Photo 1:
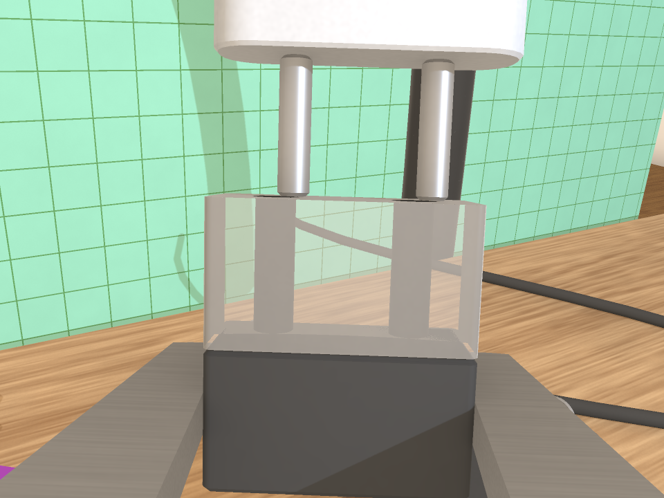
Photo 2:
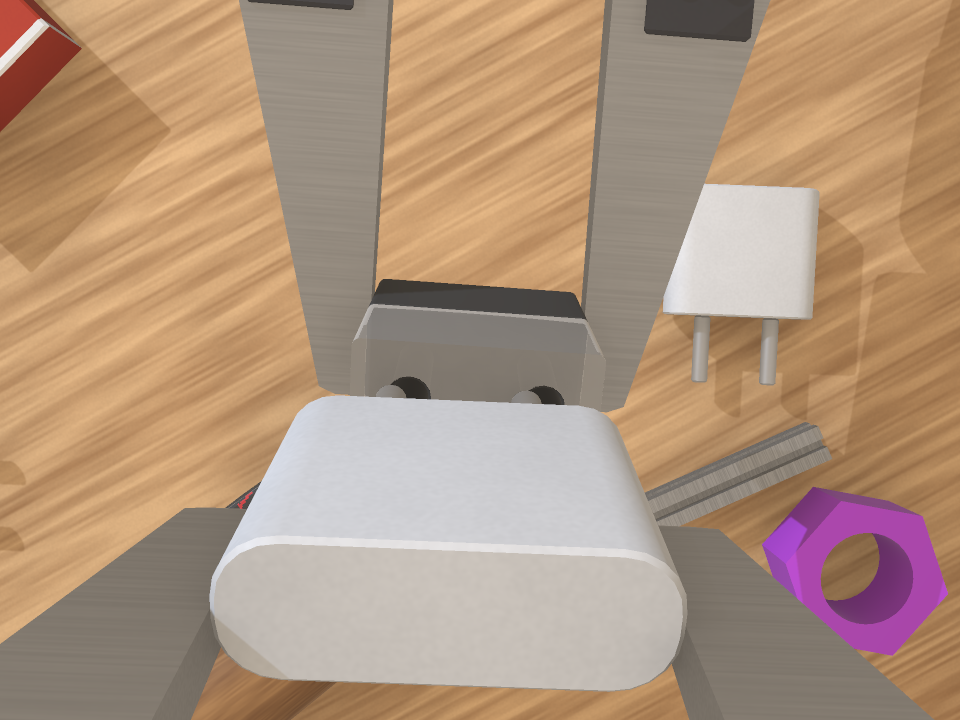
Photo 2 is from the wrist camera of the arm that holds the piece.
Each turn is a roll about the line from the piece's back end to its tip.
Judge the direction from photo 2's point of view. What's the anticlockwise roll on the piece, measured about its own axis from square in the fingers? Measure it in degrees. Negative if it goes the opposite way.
0
